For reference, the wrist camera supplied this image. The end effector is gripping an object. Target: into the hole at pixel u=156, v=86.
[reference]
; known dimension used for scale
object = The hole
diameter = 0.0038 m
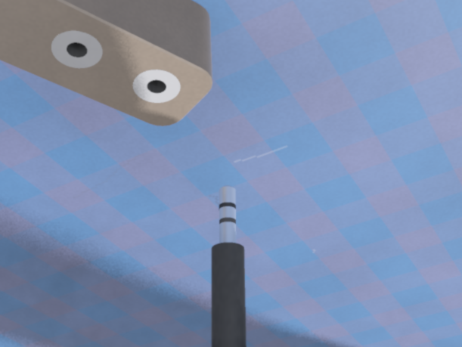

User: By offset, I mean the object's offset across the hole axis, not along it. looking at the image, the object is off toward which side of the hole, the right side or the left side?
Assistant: the right side

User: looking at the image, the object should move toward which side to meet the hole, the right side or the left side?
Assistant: the left side

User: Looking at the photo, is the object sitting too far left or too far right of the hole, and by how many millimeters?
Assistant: Too far right, 14.1 mm

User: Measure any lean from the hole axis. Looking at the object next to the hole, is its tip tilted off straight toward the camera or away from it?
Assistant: Its tip is tilted off toward the camera.

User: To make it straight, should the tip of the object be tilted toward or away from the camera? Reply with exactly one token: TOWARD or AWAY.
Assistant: AWAY

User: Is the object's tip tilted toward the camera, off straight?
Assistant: Yes.

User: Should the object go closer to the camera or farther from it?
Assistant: Closer
